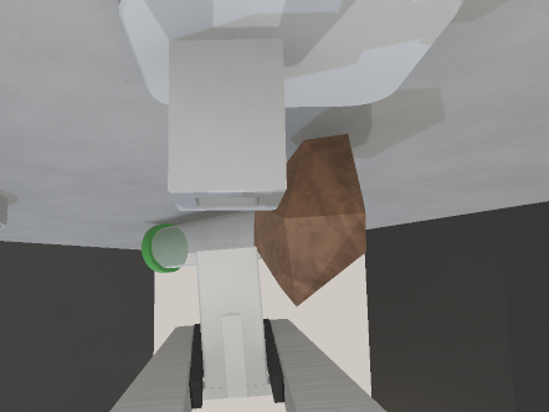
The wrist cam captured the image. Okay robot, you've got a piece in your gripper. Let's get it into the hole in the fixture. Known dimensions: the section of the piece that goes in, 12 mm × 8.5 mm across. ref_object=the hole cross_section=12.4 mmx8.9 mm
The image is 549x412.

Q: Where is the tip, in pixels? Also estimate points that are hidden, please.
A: (226, 250)

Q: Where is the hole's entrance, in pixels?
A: (227, 202)

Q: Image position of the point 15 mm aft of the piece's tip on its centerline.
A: (232, 325)

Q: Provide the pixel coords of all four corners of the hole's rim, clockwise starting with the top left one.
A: (194, 197), (259, 196), (257, 206), (197, 206)

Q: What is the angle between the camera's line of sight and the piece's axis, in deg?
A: 83.5

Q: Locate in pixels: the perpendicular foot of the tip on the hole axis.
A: (227, 248)

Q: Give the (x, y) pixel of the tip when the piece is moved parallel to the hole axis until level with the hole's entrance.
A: (225, 204)
